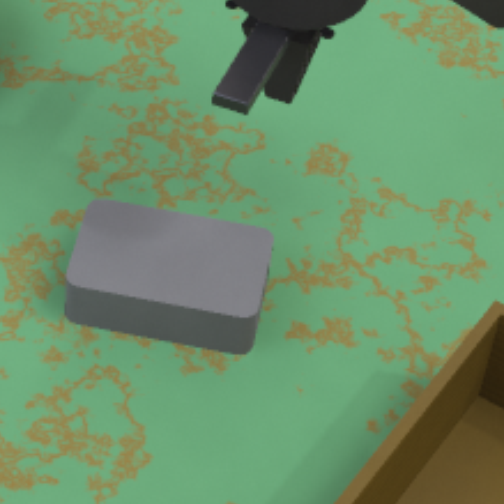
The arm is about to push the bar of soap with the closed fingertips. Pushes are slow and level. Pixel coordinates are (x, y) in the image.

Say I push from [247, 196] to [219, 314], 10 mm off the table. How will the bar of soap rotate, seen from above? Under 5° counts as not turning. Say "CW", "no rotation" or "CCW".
CW

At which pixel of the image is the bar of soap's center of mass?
[169, 275]
